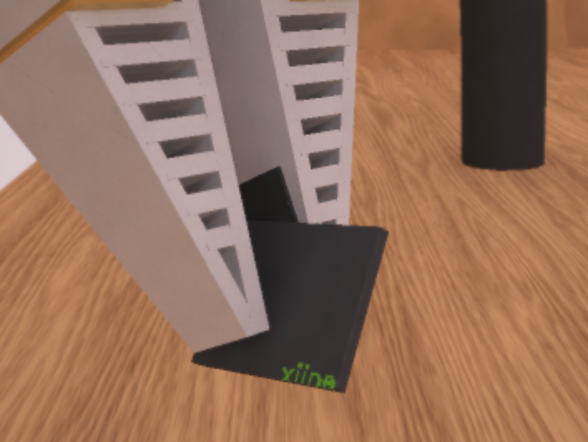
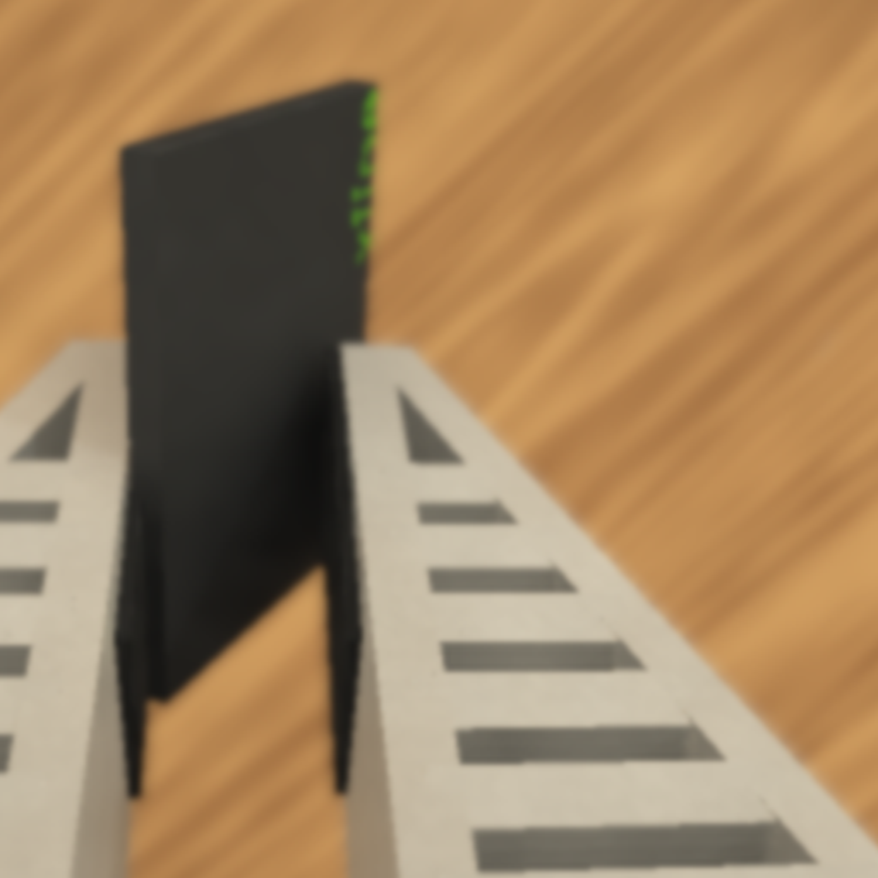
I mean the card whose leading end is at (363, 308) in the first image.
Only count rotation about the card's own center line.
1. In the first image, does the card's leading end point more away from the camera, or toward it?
toward

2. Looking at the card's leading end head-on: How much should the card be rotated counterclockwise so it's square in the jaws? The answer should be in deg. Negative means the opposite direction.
31.1
